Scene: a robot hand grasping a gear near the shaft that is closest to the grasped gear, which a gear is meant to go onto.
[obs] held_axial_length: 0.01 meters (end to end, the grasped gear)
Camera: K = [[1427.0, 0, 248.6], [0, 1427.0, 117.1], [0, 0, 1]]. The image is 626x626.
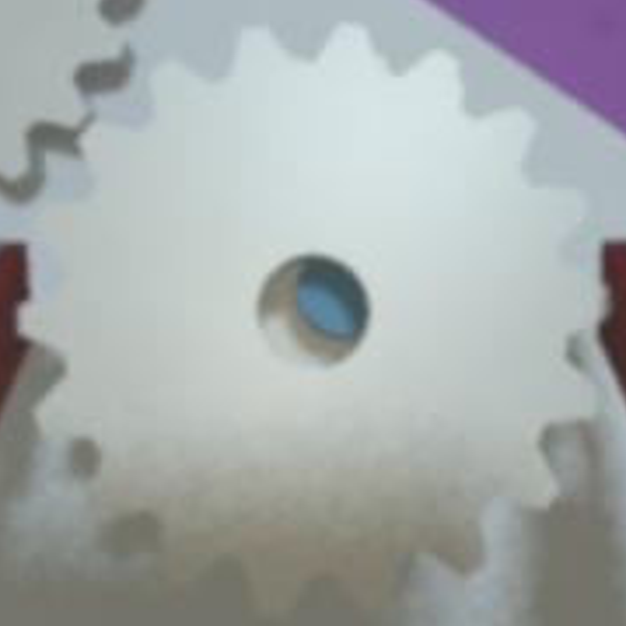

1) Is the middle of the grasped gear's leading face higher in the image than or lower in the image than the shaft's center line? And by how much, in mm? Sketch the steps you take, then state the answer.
Lower end at [311, 313], shaft at [344, 288]
Gap along the axis ≈ 1.7 mm
Pushed straight on, it lands at [311, 314]
Its miss has a component of 25.6 px down in the image
Scale that way ≈ 11.68 px/mm
Offset = 25.6 / 11.68 = 2.2 mm
Answer: lower, 2.2 mm
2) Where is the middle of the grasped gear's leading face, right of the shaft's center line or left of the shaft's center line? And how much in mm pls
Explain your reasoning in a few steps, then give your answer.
Lower end at [311, 313], shaft at [344, 288]
Gap along the axis ≈ 1.7 mm
Pushed straight on, it lands at [311, 314]
Its miss has a component of 34.0 px left
Scale that way ≈ 11.6 px/mm
Offset = 34.0 / 11.6 = 2.9 mm
Answer: left, 2.9 mm
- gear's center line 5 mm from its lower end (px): [312, 312]
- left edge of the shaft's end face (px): [297, 288]
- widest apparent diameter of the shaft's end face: 95 px
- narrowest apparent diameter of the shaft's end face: 94 px
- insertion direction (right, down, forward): [0.04, 0.16, 0.99]
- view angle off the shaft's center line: 3°
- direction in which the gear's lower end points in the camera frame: [0.02, 0.16, 0.99]
